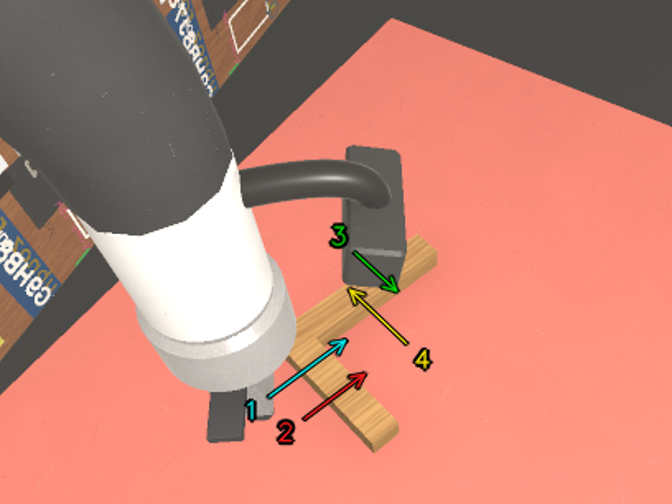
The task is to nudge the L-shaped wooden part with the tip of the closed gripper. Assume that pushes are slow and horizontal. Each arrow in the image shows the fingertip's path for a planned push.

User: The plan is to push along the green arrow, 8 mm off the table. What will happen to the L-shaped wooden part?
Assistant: It slides, and turns clockwise by about 20° (seen from above).
